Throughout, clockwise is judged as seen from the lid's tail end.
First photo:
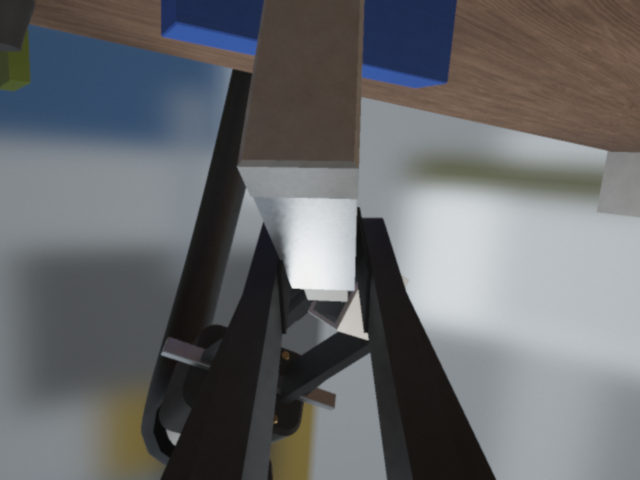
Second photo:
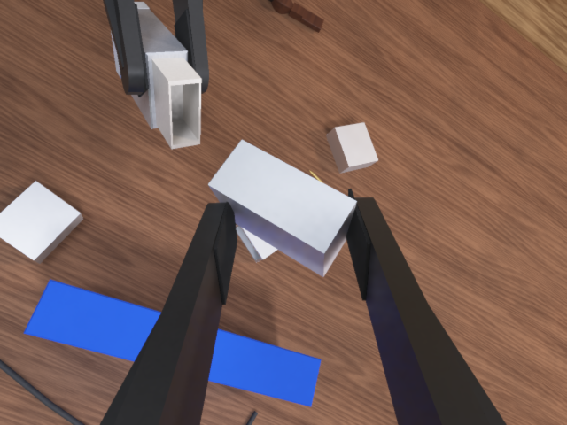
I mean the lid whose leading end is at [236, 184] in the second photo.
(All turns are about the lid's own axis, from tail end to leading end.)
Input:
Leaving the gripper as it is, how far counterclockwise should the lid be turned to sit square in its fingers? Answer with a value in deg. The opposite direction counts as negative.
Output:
-6
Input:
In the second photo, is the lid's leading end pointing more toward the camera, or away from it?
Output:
away
